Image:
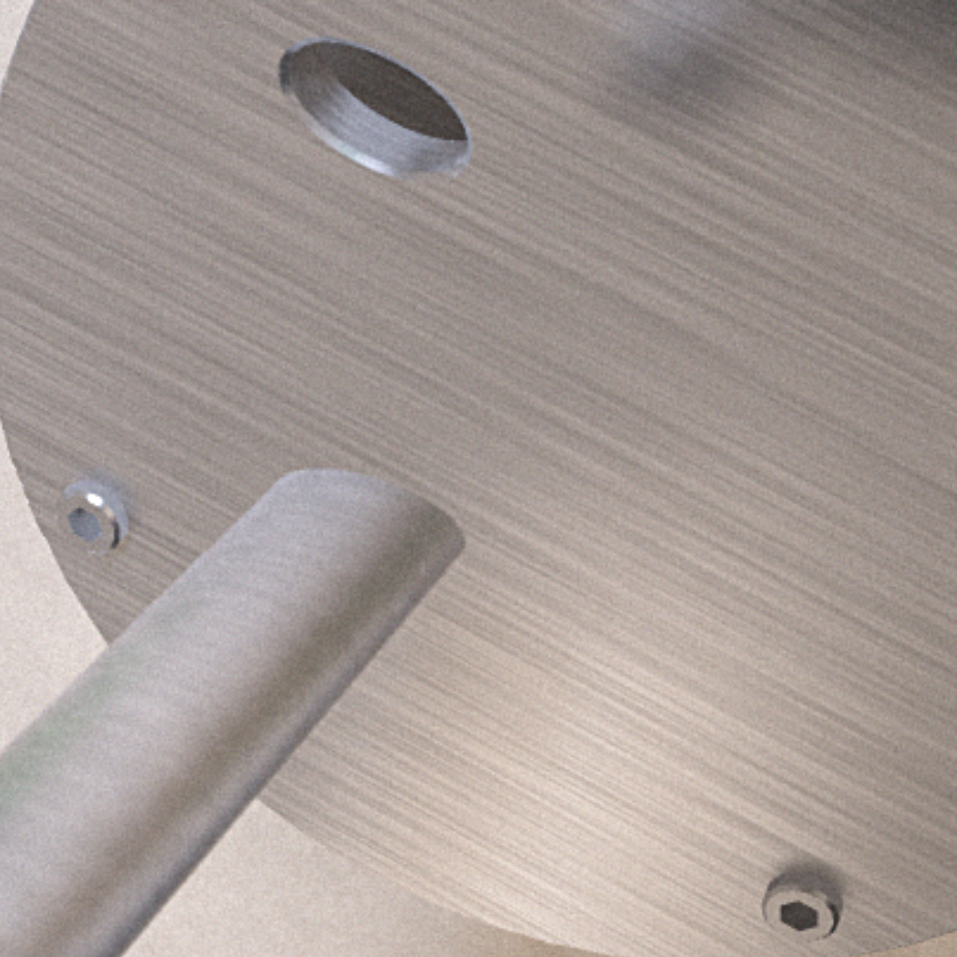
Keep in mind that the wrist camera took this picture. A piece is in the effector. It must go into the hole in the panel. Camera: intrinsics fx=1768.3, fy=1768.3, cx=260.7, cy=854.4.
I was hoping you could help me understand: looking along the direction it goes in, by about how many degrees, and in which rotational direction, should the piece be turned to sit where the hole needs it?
18° clockwise
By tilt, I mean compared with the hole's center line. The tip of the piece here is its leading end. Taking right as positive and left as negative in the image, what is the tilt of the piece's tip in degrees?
5°
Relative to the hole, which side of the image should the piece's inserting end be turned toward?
Left
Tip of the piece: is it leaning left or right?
Right.
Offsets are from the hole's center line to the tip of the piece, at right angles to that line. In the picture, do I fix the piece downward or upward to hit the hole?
Fix it upward in the picture.
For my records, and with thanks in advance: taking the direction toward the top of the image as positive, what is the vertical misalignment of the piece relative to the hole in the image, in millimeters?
-8.8 mm
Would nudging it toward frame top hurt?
No
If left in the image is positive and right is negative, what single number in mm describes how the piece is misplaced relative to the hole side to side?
-14.4 mm
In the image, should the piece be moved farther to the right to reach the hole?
No
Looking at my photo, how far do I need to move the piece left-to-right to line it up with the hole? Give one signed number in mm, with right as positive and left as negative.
-14.4 mm
